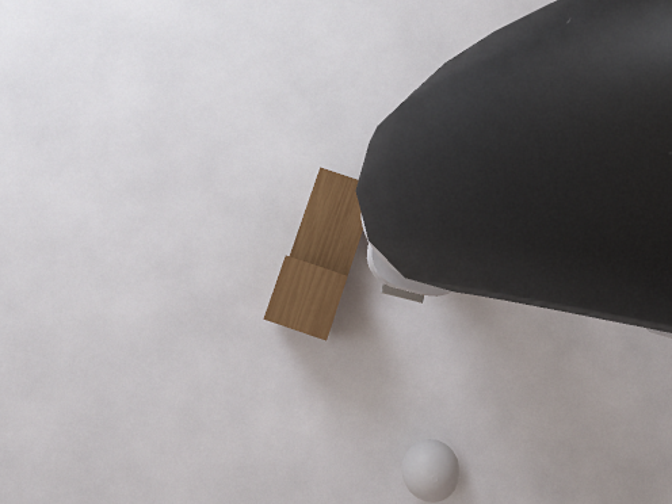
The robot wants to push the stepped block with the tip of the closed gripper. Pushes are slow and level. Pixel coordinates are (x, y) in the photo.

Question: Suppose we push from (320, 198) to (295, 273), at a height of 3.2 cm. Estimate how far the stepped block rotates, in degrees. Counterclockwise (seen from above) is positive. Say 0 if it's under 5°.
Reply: 8
